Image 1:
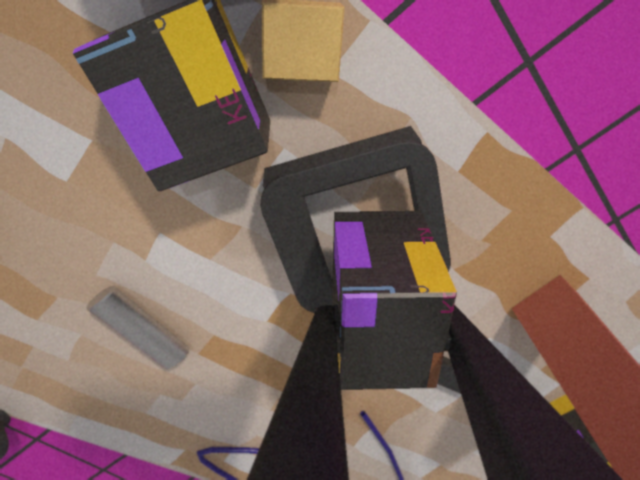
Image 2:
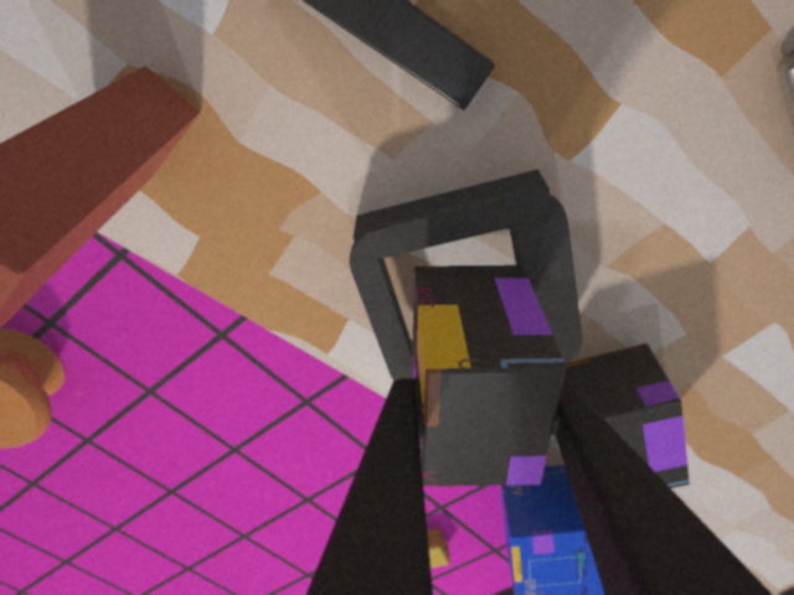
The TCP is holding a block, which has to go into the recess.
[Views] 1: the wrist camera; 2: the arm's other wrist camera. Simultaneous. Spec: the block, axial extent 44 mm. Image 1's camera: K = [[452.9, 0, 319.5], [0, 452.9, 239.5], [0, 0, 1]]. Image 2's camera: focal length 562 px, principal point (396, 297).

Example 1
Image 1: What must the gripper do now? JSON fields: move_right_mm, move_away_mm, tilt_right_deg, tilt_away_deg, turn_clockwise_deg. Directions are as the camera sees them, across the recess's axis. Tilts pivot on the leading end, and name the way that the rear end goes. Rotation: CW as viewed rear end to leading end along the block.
{"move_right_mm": 0.2, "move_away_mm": -2.3, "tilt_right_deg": 2, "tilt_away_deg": 0, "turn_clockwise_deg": -16}

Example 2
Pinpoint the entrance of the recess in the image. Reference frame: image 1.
(368, 236)

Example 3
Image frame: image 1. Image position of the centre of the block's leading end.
(373, 255)

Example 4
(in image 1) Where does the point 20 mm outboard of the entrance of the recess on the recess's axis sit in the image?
(377, 268)

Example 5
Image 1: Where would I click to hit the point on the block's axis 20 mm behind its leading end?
(381, 290)

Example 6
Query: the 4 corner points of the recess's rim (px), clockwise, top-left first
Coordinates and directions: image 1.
(303, 198), (407, 169), (425, 269), (335, 292)

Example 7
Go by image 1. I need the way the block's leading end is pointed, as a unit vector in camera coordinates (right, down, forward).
[-0.03, -0.54, 0.84]

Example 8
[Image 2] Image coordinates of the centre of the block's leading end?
(463, 319)

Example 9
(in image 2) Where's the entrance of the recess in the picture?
(461, 307)

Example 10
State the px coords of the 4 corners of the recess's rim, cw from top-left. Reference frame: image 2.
(383, 260), (510, 230), (532, 350), (421, 373)

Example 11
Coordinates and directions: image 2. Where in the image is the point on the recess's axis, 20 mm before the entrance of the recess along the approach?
(468, 349)

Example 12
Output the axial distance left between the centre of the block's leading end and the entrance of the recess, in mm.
9.2 mm

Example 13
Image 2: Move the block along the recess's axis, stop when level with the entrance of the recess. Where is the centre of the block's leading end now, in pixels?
(460, 301)

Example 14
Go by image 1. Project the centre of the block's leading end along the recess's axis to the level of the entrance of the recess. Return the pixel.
(369, 241)
